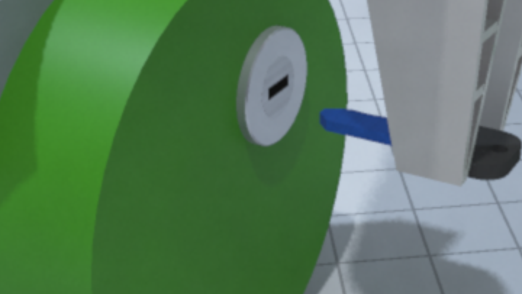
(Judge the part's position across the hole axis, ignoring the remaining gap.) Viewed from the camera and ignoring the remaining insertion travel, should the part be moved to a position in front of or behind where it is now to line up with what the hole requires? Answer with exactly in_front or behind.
behind

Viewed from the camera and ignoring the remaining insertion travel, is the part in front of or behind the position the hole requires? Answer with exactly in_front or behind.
in_front

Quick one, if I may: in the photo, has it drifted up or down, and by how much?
Down, 4.1 mm

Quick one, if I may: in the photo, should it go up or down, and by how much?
Up, 4.1 mm

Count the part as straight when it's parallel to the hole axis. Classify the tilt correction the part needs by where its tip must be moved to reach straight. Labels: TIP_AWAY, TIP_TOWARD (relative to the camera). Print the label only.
TIP_AWAY
